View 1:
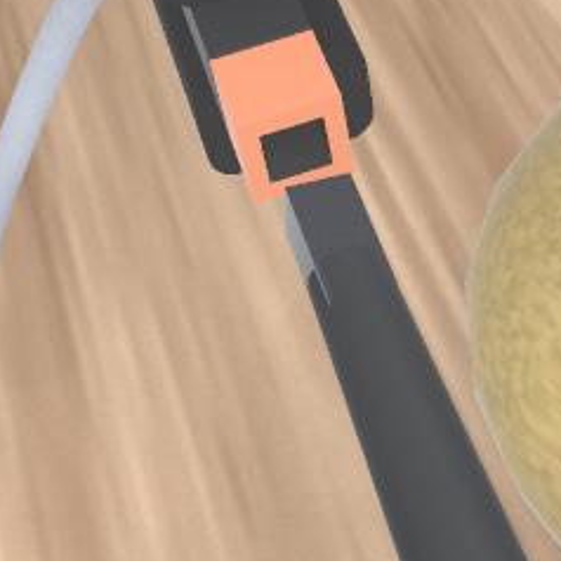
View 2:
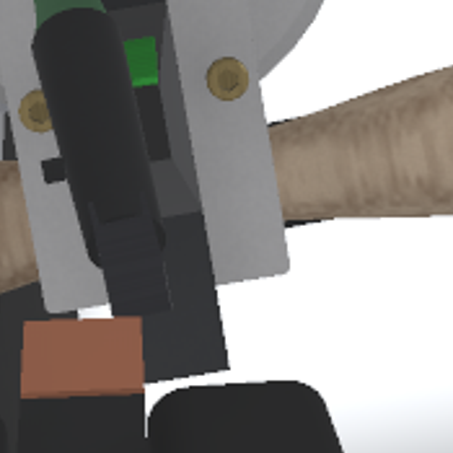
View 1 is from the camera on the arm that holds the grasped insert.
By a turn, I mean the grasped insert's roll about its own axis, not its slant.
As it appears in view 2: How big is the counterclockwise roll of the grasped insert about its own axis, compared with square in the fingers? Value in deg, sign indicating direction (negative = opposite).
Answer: 2
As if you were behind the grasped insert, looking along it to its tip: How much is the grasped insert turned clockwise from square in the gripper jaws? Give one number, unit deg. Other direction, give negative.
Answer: 2
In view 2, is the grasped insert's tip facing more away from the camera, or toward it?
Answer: Toward
